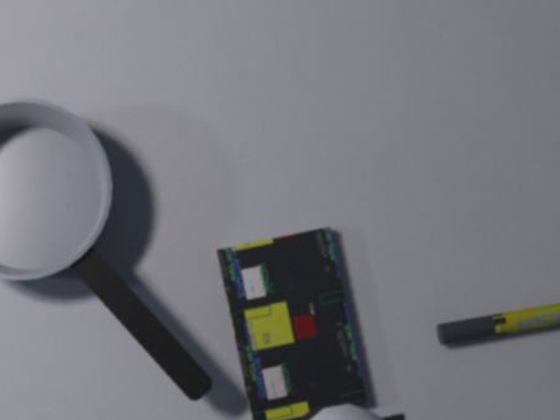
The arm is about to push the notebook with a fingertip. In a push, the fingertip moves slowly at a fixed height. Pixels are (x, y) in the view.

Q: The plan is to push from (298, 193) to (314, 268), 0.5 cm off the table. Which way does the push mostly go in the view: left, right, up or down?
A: down

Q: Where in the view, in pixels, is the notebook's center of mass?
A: (291, 325)

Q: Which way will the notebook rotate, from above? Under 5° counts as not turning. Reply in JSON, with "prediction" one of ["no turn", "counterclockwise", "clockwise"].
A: {"prediction": "clockwise"}
